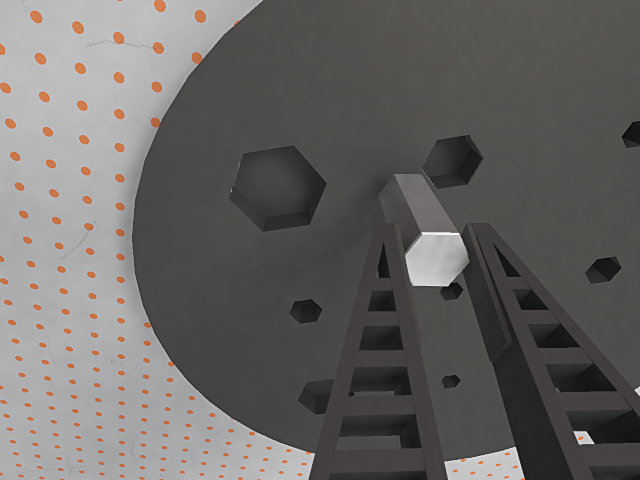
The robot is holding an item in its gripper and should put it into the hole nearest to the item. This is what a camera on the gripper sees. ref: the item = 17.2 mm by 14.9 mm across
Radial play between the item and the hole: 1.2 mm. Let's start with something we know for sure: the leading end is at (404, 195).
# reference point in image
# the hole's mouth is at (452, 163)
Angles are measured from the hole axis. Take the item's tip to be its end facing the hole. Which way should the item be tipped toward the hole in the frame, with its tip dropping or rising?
rising
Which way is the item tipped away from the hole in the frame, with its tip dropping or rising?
dropping
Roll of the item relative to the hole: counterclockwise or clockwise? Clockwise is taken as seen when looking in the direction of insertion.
Clockwise
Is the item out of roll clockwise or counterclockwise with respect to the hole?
Clockwise
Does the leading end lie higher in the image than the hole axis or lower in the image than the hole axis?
Lower
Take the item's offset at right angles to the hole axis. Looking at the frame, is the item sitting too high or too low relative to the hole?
Too low
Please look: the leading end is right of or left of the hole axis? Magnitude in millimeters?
Left, 16.4 mm
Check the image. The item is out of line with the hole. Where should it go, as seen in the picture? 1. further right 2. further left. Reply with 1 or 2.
1
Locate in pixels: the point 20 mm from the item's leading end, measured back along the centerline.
(417, 223)
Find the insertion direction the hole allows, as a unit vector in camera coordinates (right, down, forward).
[-0.02, -0.52, 0.86]
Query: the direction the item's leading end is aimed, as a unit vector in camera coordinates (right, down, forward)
[0.00, -0.48, 0.88]
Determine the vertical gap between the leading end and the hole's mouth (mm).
7.3 mm
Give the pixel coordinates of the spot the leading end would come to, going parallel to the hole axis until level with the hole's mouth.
(400, 186)
